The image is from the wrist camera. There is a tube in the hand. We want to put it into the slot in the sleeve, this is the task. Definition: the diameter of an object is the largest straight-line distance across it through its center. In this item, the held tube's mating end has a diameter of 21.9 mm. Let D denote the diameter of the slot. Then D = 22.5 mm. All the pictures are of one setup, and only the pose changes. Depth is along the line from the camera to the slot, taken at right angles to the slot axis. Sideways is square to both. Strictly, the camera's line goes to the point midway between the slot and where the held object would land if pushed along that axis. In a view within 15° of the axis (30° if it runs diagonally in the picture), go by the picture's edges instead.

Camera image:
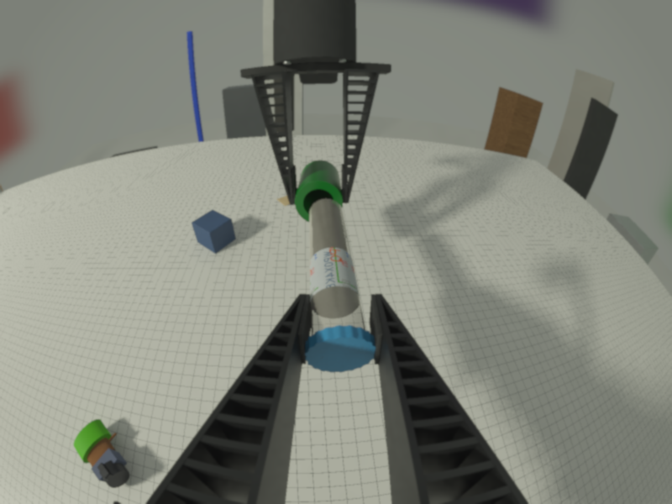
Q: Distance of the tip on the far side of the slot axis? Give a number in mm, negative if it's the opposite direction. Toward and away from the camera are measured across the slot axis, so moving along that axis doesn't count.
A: -1.0
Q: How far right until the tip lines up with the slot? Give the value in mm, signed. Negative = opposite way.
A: -5.1
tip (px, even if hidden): (326, 212)
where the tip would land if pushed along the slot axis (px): (325, 202)

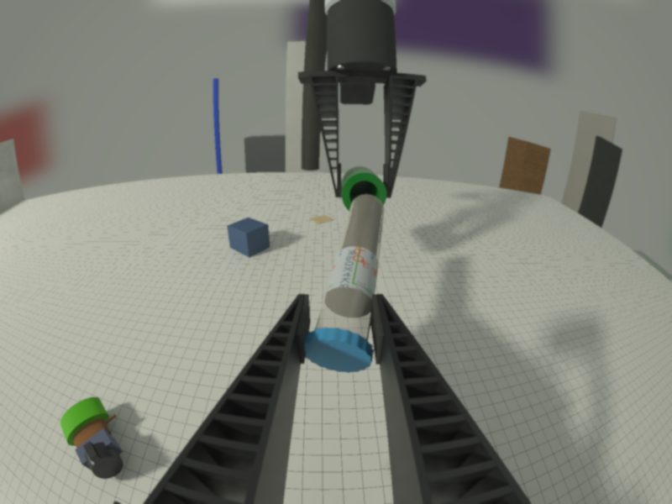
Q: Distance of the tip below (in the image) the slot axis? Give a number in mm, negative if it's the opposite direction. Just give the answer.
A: 2.8
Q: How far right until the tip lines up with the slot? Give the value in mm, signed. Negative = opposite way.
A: 0.2
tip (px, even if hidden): (367, 208)
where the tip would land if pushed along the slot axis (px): (363, 198)

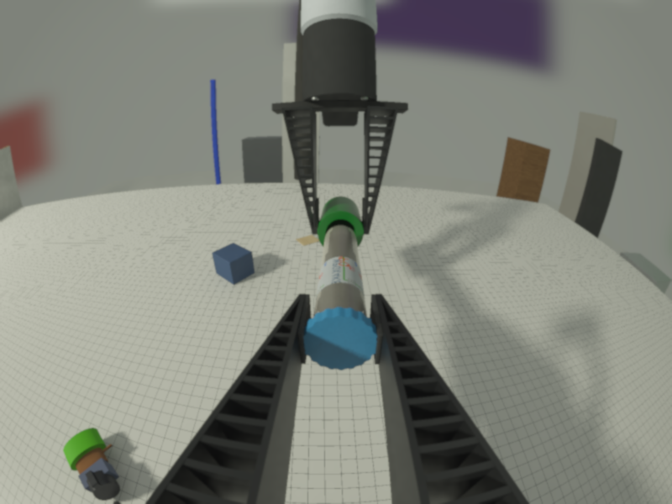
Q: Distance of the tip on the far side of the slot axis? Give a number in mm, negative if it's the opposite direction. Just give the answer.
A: 0.0
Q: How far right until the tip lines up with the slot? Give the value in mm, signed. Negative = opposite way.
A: 0.0
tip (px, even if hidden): (340, 239)
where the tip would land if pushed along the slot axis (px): (340, 233)

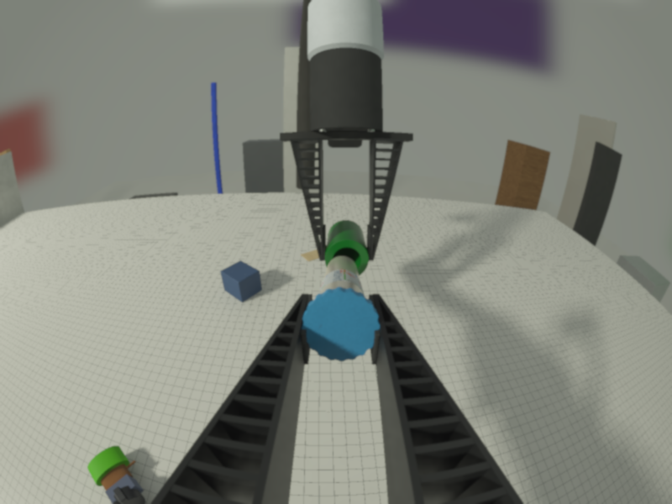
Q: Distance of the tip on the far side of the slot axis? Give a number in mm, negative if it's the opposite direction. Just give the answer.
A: -0.4
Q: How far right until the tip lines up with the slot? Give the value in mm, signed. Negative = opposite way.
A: 3.9
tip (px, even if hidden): (341, 270)
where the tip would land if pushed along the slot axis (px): (341, 260)

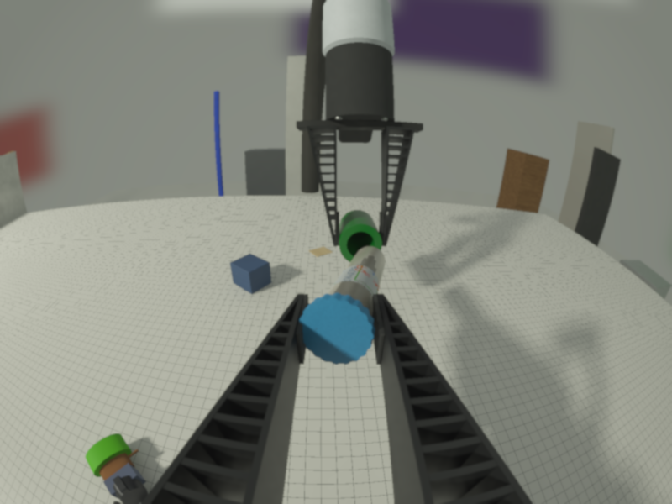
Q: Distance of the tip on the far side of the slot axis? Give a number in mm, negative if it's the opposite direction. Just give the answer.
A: 4.0
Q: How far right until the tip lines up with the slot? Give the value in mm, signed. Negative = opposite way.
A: -4.2
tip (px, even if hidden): (370, 261)
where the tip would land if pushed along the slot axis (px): (366, 248)

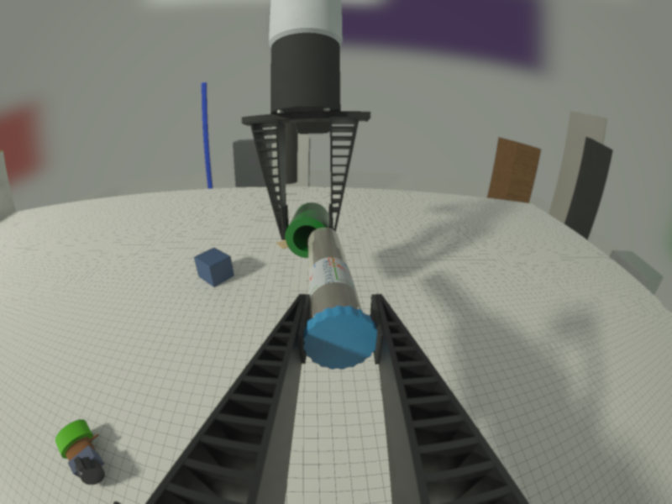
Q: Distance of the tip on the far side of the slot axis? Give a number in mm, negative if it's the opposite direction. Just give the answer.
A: -8.4
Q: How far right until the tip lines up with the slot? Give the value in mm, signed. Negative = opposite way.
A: -12.9
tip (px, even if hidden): (324, 241)
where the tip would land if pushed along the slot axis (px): (324, 231)

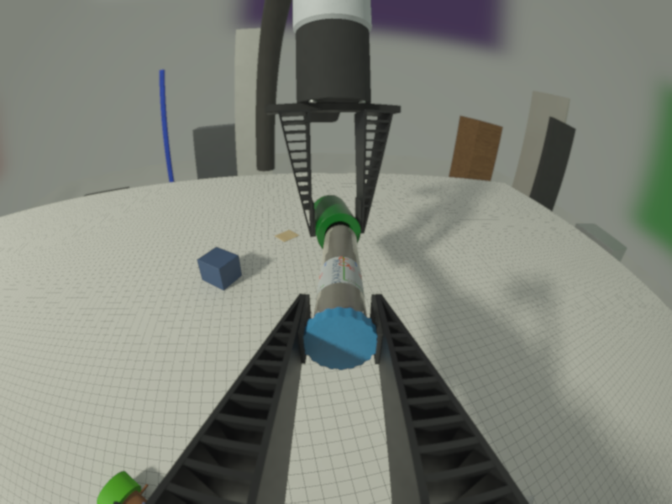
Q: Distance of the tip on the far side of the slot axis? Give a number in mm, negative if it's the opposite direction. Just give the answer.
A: -4.3
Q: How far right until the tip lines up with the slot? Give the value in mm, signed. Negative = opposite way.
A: 0.6
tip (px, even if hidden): (340, 239)
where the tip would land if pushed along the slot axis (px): (336, 230)

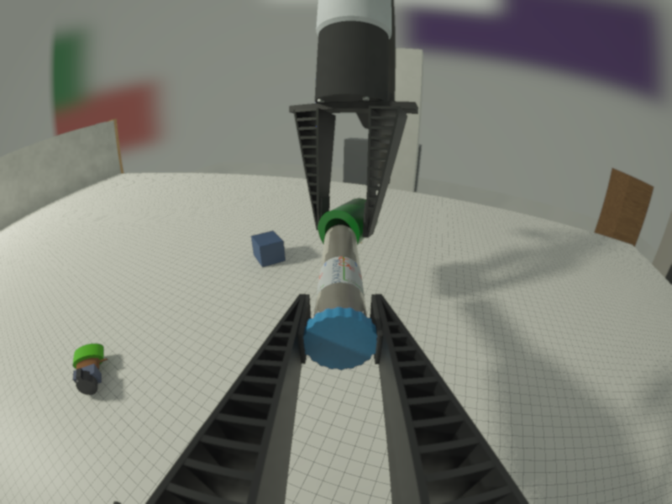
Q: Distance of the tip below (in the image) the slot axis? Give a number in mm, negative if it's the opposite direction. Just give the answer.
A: 0.2
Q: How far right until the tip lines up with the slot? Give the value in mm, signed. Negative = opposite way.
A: -7.8
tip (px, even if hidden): (340, 239)
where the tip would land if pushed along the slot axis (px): (347, 234)
